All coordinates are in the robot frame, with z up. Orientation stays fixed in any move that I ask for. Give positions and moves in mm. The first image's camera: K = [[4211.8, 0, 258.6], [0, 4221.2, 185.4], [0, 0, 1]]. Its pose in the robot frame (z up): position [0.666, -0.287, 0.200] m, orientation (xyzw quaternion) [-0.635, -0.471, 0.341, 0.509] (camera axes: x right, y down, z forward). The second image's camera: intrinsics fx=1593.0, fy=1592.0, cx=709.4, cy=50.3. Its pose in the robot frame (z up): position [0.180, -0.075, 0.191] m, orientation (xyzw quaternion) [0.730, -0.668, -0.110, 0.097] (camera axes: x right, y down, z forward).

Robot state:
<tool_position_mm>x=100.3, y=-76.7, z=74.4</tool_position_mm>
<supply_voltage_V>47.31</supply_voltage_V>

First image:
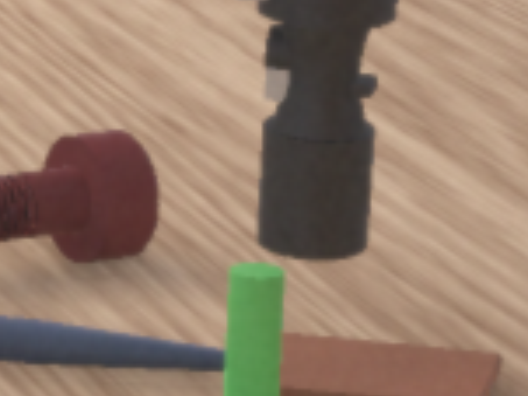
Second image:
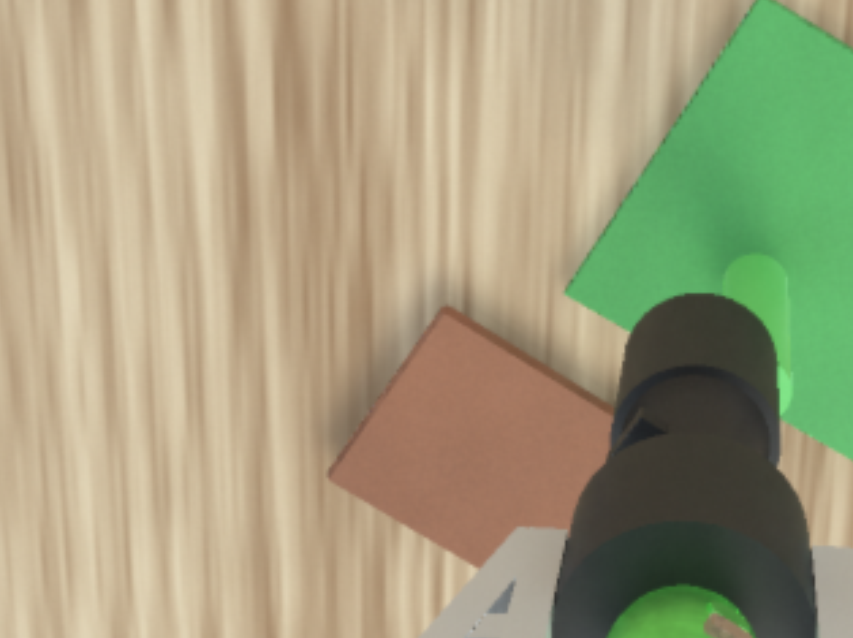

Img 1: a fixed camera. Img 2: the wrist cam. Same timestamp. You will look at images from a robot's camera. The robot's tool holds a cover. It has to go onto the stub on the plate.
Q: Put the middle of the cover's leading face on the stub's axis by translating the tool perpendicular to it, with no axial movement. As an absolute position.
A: x=94.6, y=-83.1, z=74.4
